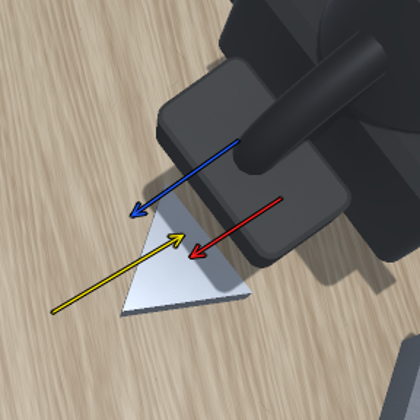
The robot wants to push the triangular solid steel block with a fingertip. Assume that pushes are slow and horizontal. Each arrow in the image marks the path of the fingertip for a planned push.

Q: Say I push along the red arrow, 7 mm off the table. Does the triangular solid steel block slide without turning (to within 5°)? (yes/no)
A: yes
